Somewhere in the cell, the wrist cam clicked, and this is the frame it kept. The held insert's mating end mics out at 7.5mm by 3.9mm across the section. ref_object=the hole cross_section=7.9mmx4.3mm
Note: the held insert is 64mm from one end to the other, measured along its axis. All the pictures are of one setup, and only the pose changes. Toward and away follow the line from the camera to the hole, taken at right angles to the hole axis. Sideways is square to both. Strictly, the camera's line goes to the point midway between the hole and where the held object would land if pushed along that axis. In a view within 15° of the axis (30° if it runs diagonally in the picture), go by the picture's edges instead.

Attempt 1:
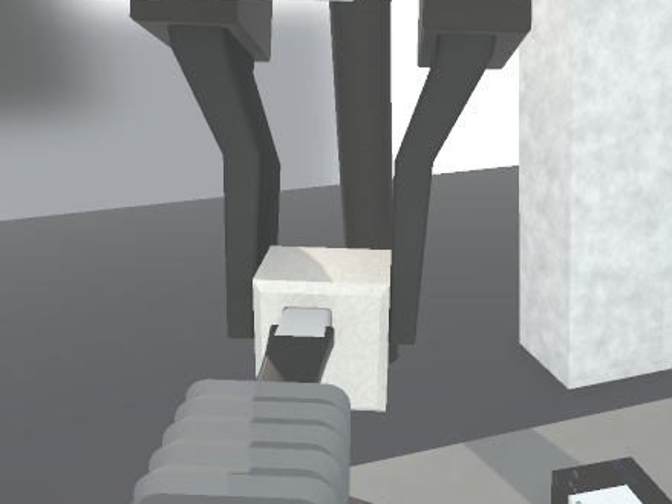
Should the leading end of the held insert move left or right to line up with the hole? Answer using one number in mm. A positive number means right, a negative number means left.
0.0
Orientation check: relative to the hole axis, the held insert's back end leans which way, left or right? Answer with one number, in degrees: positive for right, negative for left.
0.0
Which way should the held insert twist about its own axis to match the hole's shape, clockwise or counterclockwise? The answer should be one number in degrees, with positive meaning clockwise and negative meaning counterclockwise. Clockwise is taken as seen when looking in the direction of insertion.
0.0
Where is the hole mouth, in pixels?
(307, 319)
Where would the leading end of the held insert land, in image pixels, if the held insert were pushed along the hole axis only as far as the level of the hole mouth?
(307, 319)
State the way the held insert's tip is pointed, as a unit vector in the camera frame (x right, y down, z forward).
[0.02, -0.29, 0.96]

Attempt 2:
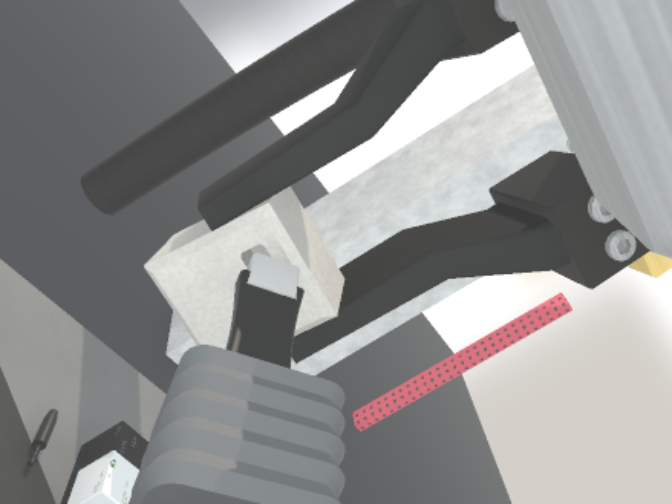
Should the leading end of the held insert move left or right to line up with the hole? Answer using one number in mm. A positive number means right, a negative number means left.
-1.3
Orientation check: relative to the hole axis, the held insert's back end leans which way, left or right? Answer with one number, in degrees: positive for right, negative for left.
8.7
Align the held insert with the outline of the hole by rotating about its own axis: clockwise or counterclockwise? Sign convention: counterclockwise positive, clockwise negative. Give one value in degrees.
-38.0
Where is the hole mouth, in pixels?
(263, 269)
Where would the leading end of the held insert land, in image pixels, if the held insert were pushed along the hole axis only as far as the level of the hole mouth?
(275, 264)
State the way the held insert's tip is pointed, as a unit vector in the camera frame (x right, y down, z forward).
[-0.06, -0.45, 0.89]

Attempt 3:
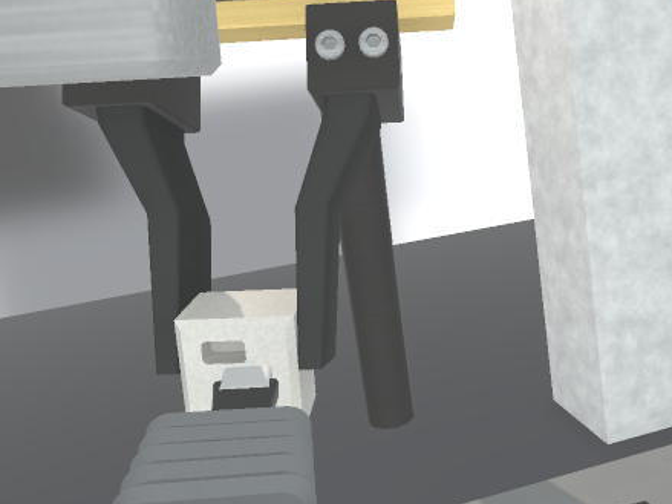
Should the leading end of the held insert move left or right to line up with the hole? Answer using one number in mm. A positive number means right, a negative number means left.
-5.7
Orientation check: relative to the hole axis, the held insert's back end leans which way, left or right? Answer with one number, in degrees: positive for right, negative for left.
6.6
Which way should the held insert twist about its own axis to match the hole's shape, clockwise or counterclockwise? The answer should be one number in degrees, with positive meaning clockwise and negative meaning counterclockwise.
-3.7
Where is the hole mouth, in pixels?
(223, 352)
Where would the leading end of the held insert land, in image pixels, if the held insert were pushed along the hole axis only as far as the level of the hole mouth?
(264, 346)
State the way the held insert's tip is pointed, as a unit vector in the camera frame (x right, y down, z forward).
[-0.15, -0.11, 0.98]

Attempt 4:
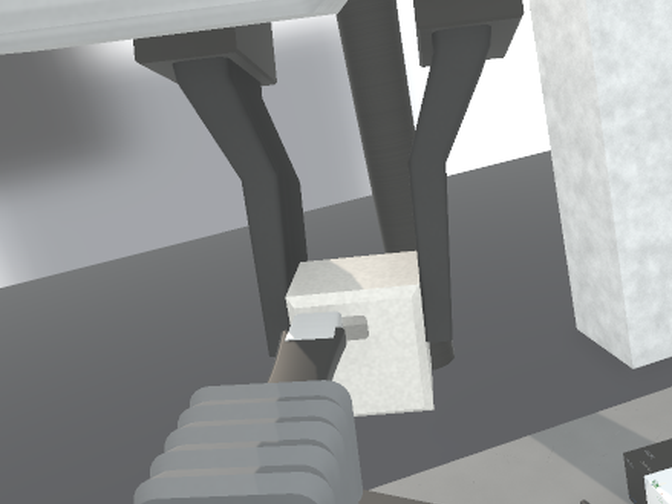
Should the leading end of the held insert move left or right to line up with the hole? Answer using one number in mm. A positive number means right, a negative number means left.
4.0
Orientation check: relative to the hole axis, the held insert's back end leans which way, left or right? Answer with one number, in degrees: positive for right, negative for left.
-1.1
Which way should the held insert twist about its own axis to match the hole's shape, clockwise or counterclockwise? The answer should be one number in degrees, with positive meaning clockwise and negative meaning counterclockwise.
-1.5
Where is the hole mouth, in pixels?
(343, 329)
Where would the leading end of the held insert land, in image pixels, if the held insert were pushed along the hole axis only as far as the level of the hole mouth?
(320, 319)
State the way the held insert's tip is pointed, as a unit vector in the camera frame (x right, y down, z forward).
[0.05, -0.28, 0.96]

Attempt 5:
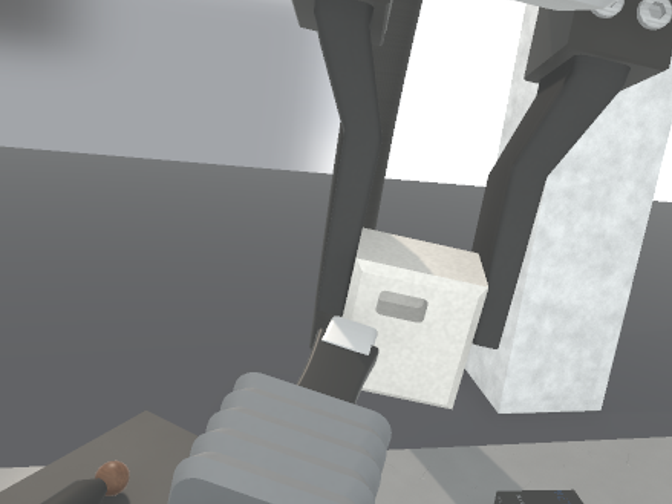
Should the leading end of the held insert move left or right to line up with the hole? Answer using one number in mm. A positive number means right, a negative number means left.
7.4
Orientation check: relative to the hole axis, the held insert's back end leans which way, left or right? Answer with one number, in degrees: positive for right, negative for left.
-7.3
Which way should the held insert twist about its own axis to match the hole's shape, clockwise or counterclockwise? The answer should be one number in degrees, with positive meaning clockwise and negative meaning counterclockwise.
-2.5
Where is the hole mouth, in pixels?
(401, 306)
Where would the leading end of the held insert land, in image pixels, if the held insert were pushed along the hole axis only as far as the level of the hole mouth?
(354, 325)
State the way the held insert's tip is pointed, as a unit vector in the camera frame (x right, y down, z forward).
[0.15, -0.26, 0.96]

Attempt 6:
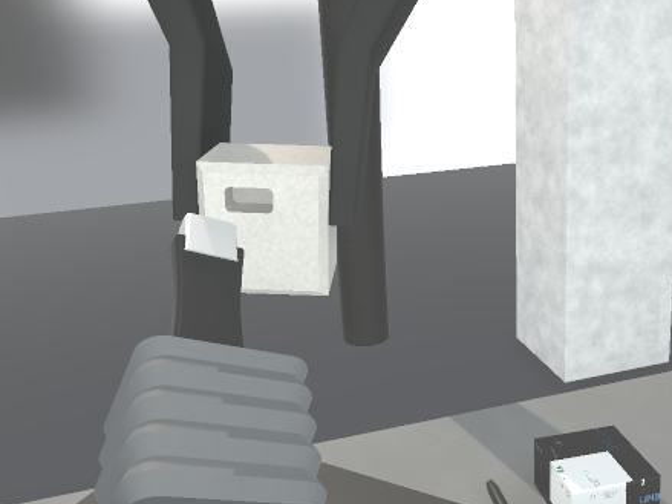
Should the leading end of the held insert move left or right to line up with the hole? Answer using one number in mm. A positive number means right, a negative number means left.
3.1
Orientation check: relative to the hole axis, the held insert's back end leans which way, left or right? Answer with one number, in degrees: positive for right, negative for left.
13.7
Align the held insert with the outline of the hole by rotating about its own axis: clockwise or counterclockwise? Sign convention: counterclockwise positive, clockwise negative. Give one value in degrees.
23.5
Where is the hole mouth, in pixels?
(248, 200)
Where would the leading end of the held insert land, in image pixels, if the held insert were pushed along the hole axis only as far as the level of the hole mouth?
(230, 201)
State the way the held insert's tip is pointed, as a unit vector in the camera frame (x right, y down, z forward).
[-0.22, -0.57, 0.79]

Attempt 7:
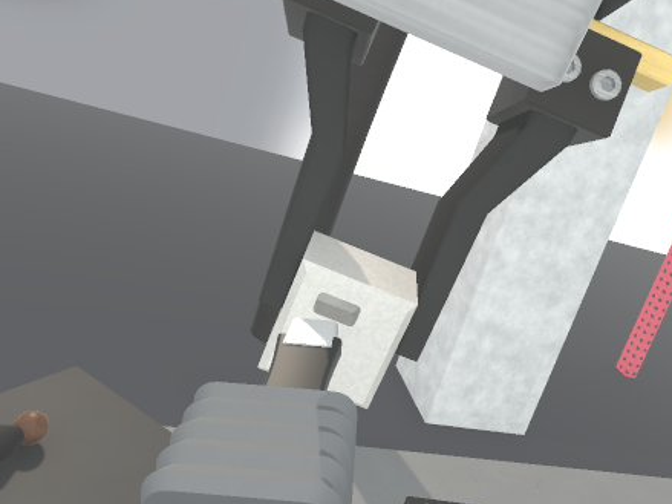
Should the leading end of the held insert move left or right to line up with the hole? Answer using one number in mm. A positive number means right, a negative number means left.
2.8
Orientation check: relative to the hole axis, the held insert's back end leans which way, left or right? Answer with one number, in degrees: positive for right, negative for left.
-1.6
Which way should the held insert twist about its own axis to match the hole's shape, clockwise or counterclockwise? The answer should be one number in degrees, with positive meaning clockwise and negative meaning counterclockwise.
19.3
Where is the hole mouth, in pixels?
(336, 309)
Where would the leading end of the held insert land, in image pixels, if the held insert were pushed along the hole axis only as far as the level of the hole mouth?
(321, 301)
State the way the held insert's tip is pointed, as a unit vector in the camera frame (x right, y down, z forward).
[0.04, -0.26, 0.96]
